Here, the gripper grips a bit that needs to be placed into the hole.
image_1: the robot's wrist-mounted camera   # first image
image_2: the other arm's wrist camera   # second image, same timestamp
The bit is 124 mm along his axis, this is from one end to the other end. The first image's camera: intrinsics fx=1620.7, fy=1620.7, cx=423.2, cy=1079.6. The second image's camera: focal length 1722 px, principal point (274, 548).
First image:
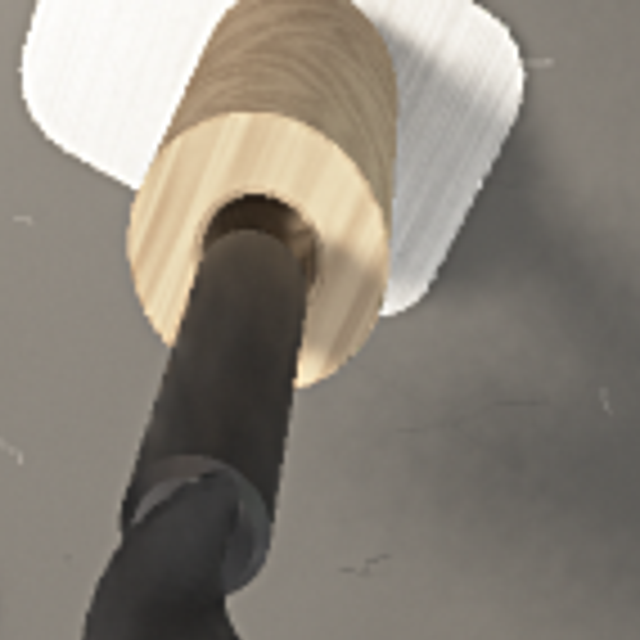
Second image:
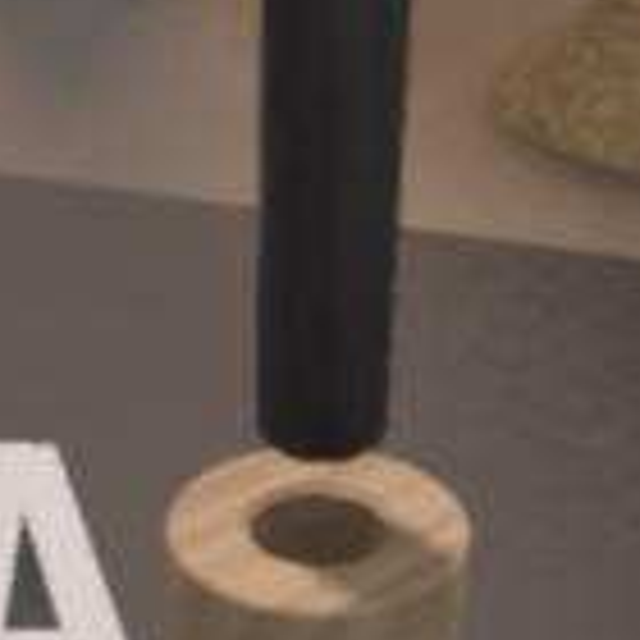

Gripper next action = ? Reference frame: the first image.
It's lined up and straight, so guide it straight in.
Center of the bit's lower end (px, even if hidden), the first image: (252, 288)
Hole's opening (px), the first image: (259, 260)
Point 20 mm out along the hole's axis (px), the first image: (242, 328)
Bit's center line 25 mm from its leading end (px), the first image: (230, 381)
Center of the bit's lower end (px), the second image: (321, 437)
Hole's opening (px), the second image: (318, 522)
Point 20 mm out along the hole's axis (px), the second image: (325, 317)
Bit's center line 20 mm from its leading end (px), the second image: (328, 218)
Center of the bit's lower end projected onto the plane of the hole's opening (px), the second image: (318, 522)
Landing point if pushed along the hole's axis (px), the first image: (259, 260)
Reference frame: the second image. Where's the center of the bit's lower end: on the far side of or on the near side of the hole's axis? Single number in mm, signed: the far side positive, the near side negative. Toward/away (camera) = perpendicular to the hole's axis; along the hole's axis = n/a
0
